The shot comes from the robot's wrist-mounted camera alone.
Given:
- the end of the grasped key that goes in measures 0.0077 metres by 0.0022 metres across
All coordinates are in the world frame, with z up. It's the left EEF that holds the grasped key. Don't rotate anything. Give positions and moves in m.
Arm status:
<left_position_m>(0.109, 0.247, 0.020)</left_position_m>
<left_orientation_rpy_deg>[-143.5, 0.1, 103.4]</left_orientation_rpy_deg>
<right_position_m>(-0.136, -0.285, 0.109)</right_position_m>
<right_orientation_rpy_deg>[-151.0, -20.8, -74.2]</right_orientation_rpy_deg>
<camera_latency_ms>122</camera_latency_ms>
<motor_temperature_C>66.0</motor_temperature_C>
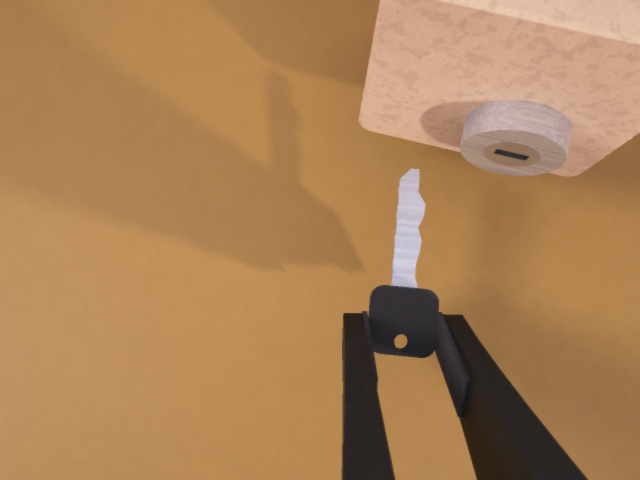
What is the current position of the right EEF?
(-0.136, -0.285, 0.109)
